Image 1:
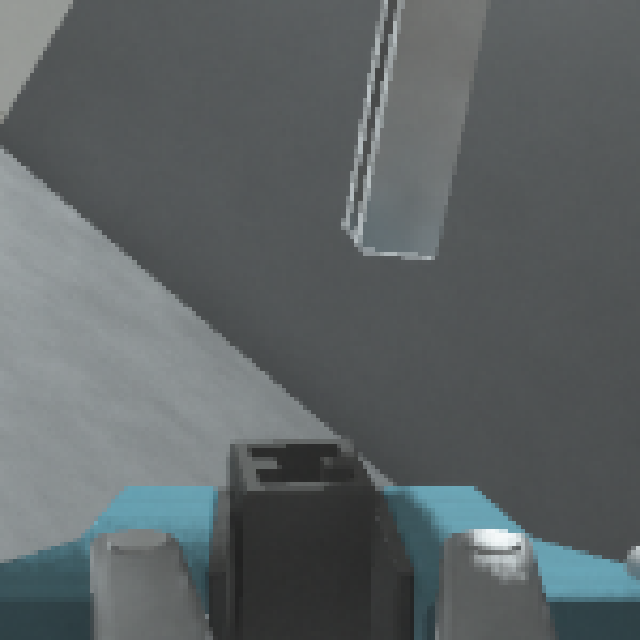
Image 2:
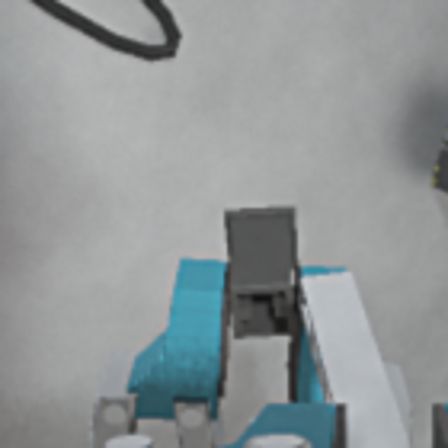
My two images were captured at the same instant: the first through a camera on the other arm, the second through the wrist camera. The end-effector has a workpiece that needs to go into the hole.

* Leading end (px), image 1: (387, 246)
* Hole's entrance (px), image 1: (300, 462)
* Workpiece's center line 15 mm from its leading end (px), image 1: (415, 101)
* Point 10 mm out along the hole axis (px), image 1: (304, 361)
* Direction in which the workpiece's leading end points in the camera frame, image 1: [-0.14, 0.92, 0.35]
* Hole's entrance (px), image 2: (263, 312)
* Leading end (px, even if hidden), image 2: (325, 292)
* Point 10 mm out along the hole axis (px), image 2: (263, 344)
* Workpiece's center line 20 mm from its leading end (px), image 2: (350, 376)
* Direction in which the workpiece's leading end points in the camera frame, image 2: [-0.17, -0.63, 0.75]
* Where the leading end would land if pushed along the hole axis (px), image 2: (319, 239)
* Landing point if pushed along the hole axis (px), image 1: (379, 403)
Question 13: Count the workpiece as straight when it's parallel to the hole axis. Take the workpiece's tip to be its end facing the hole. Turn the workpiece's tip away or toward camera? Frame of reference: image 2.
away
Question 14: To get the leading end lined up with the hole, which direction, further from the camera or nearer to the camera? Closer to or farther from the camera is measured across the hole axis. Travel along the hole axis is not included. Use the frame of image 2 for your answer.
Further
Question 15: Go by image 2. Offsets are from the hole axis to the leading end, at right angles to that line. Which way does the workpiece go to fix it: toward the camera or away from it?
Away from the camera, 15.3 mm.
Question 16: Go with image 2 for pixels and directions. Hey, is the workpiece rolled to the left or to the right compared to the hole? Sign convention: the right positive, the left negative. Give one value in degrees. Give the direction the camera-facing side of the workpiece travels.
0
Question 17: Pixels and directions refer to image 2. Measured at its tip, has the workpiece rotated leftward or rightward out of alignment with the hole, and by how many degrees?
Leftward, 6°
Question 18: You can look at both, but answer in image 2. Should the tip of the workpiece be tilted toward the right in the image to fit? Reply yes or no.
yes
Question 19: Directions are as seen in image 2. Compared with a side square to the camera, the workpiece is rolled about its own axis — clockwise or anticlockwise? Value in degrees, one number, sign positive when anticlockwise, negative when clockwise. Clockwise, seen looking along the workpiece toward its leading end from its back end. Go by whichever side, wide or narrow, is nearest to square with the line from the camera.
-12
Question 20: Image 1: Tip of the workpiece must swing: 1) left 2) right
2
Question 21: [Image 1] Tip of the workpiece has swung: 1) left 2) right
1
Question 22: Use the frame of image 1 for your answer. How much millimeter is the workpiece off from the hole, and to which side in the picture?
7.6 mm to the right
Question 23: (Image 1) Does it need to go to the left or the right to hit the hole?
left
